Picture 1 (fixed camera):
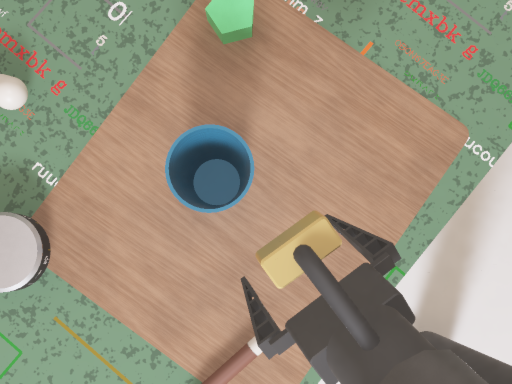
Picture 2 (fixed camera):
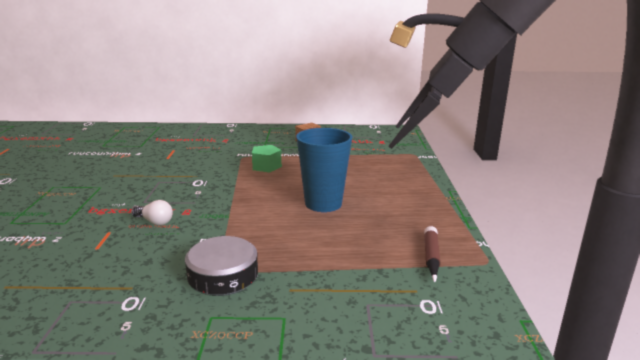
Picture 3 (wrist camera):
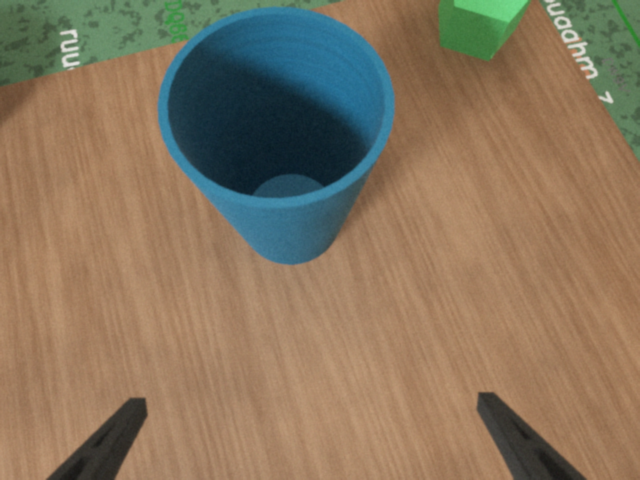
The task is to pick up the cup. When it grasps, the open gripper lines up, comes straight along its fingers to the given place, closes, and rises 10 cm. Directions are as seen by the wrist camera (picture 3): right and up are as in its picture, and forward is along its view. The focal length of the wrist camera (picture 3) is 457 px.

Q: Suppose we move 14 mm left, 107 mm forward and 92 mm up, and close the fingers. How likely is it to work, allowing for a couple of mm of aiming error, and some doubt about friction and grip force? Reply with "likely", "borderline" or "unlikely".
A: likely

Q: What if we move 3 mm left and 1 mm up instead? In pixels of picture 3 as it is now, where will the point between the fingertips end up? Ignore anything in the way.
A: (303, 399)

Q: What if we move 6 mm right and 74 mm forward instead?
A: (329, 343)

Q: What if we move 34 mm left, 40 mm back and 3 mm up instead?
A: (128, 463)

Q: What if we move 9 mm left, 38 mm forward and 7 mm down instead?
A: (290, 385)
